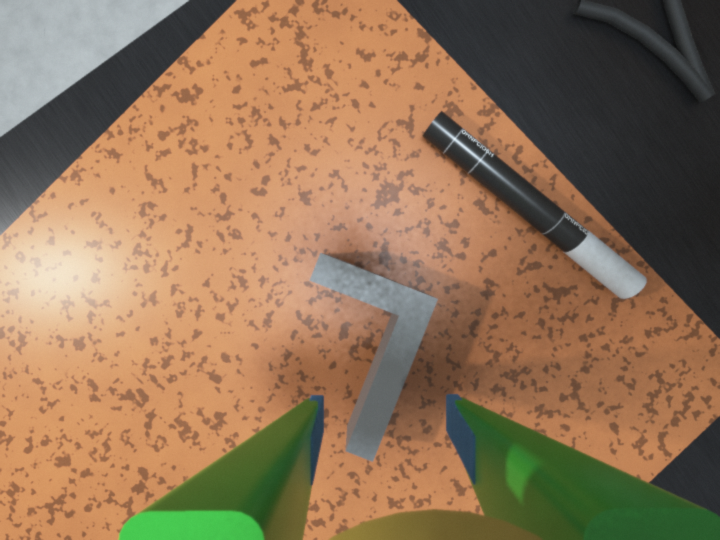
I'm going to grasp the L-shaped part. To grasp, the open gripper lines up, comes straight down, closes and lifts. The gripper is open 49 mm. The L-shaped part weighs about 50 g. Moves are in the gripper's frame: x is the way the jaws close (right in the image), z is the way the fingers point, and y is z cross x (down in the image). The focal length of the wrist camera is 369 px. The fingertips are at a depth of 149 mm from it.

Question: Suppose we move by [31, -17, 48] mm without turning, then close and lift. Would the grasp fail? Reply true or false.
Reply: true

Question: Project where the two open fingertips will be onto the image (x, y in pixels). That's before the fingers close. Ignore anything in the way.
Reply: [390, 344] and [483, 344]

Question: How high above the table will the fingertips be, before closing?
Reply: 13 mm
